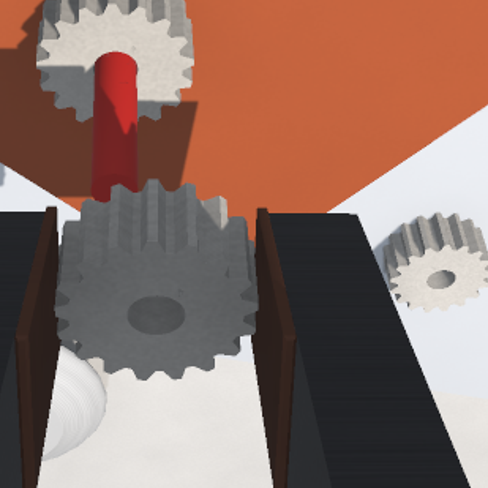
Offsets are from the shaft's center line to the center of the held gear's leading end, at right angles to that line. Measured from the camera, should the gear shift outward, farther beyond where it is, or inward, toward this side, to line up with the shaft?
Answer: Outward
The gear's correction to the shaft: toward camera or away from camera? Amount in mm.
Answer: Away from camera, 5.2 mm.
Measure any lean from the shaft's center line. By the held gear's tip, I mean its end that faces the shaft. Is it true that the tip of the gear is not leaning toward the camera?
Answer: Yes
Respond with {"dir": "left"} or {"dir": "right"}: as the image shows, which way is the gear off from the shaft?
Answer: {"dir": "right"}
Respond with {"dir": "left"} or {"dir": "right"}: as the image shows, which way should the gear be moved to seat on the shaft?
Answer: {"dir": "left"}
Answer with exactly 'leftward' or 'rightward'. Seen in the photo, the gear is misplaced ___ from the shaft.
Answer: rightward
